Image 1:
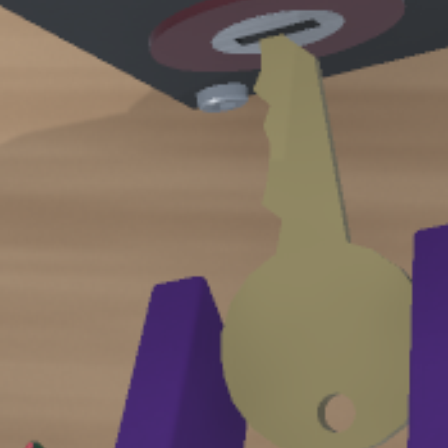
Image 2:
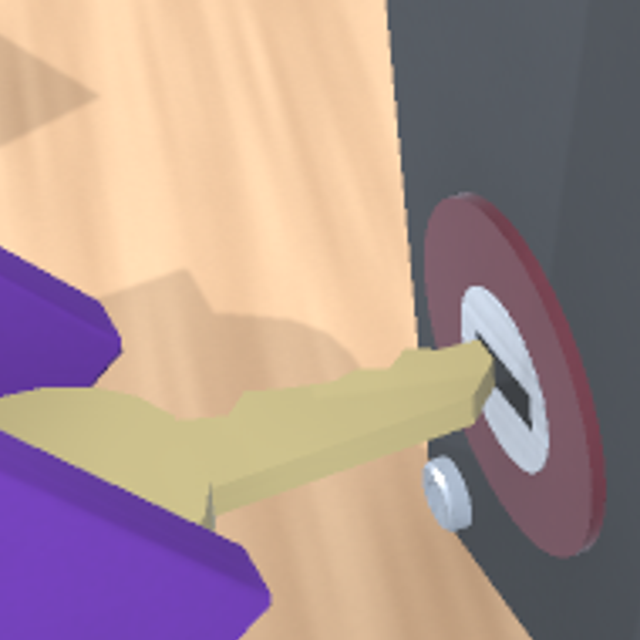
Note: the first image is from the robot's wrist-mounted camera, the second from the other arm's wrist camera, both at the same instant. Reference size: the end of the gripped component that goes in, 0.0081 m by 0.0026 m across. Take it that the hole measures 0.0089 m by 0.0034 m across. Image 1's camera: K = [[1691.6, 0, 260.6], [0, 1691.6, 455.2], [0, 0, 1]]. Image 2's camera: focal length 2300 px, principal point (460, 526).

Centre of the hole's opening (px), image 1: (277, 32)
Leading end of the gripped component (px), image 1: (274, 39)
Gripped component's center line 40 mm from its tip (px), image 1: (340, 417)
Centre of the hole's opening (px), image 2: (503, 379)
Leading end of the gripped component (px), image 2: (486, 363)
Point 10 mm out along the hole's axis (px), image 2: (377, 423)
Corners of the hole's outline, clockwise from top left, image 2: (475, 328), (530, 395), (532, 432), (478, 364)
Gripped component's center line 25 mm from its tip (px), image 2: (157, 477)
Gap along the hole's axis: 1.3 mm
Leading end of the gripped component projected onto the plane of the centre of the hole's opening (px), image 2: (502, 357)
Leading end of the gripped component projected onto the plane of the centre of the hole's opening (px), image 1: (272, 28)
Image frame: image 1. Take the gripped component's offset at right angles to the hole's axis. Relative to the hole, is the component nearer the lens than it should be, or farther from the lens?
Nearer
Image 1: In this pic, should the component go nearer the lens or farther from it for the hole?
Farther
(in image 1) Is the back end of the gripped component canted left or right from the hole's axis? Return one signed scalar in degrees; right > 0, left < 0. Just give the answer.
0.4
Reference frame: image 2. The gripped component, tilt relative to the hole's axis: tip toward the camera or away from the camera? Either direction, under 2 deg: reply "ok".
ok
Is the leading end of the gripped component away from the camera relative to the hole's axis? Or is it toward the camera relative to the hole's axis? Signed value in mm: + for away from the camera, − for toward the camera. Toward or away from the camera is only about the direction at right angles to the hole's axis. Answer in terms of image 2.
-1.3
